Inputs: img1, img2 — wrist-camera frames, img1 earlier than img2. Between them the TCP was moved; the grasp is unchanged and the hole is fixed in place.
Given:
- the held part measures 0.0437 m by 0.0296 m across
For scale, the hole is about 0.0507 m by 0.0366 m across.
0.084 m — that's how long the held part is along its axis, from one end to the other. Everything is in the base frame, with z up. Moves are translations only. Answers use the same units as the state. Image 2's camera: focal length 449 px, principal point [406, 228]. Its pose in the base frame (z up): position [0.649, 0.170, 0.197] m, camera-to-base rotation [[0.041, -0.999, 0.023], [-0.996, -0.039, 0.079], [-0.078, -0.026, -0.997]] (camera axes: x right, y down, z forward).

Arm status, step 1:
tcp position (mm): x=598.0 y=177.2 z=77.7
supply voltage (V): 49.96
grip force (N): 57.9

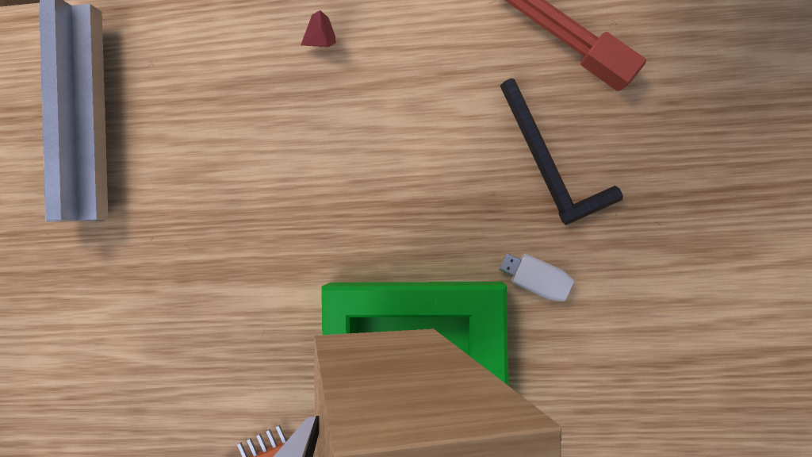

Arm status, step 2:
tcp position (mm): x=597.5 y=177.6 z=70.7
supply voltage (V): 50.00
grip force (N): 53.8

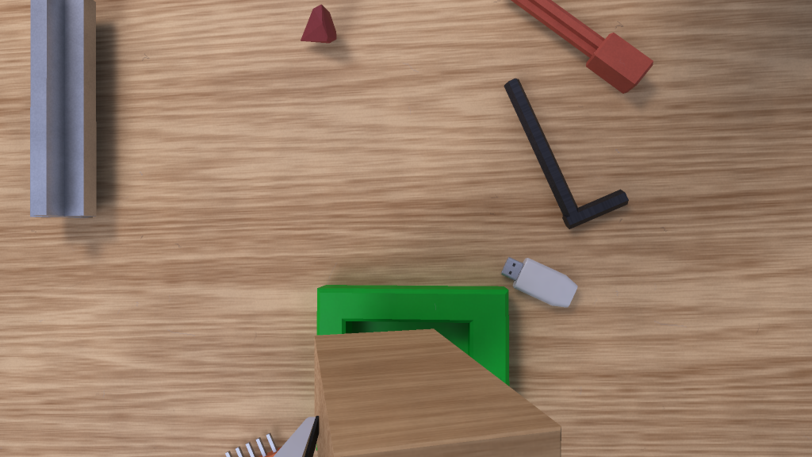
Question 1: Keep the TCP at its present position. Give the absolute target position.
x=597.5 y=177.6 z=70.7

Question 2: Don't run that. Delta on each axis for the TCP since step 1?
x=-0.5 y=0.4 z=-7.0
